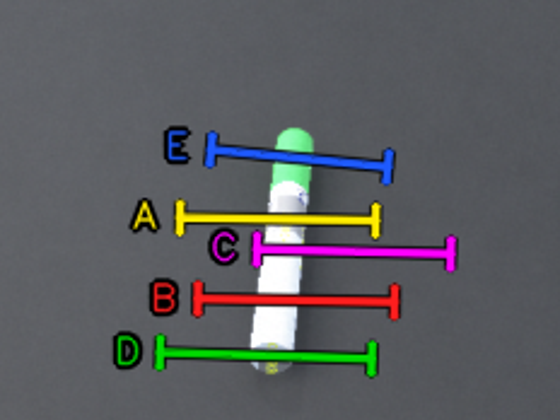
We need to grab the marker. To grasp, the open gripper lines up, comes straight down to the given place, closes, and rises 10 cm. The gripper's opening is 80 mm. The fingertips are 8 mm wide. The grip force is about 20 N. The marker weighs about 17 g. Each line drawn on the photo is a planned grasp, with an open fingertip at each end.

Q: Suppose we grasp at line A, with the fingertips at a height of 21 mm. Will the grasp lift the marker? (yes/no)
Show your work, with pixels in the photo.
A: Open fingertips: (179, 217) and (375, 220)
Way in: clear.
Between the pads: nothing. They close 5 mm short of it.
Answer: no
